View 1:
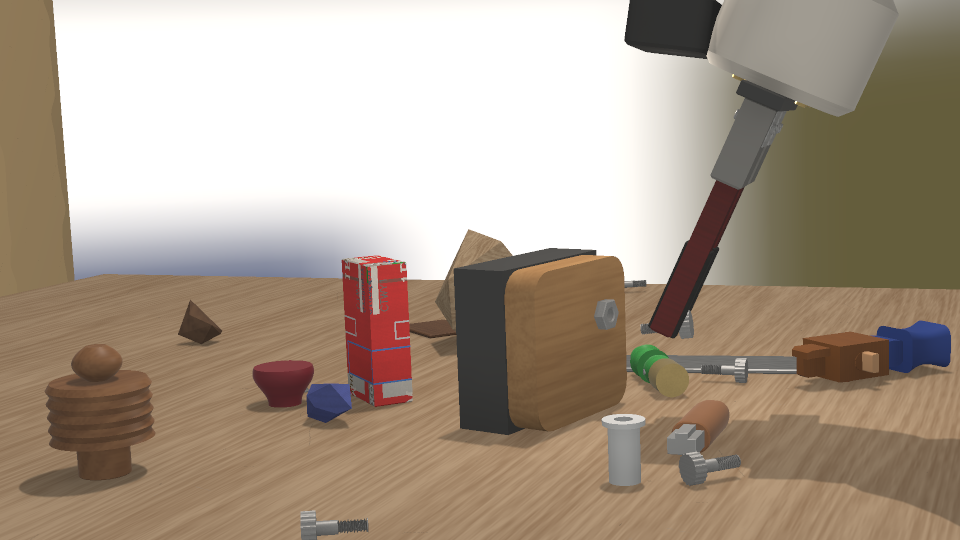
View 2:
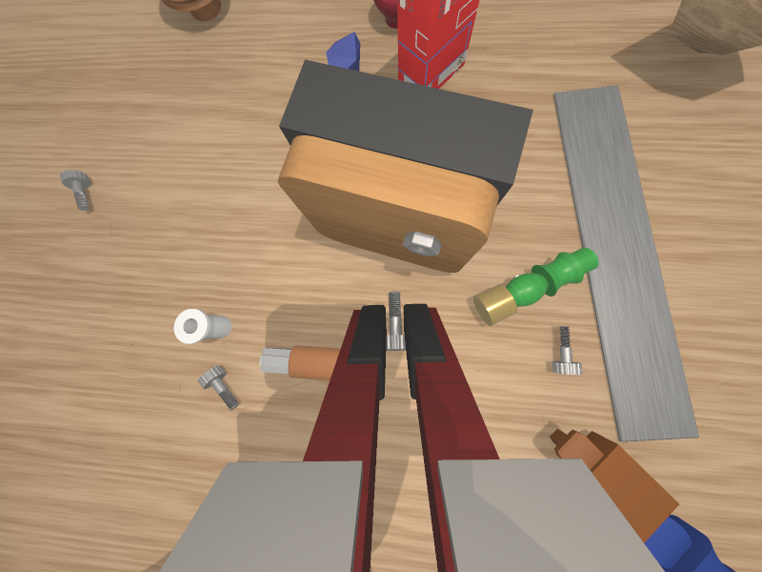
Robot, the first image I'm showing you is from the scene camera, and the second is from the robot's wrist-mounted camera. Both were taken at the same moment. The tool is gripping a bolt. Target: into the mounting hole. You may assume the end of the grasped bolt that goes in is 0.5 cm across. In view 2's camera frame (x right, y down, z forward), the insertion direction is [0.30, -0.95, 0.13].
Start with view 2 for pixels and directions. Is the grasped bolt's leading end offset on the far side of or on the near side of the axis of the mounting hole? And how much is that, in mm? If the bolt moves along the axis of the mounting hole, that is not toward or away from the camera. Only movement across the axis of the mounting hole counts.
4.7 mm to the far side
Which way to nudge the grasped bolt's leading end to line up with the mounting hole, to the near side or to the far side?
Near side
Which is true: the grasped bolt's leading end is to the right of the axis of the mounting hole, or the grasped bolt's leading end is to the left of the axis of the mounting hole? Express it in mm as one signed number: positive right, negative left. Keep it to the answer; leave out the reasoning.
-4.9
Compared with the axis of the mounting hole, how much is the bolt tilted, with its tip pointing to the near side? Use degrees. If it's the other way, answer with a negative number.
-8
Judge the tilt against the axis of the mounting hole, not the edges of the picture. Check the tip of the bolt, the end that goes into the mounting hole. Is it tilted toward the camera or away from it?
Away from it
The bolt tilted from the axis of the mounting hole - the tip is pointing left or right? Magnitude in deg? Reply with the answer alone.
19° left
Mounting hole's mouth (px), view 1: [611, 314]
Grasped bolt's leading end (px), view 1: [641, 329]
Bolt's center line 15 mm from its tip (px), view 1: [675, 325]
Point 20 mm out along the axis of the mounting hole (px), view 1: [650, 317]
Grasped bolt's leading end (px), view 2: [394, 292]
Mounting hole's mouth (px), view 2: [420, 250]
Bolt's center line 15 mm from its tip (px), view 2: [395, 330]
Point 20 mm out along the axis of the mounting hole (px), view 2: [405, 299]
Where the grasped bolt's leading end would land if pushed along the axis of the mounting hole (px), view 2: [407, 249]
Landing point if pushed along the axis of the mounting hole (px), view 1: [605, 326]
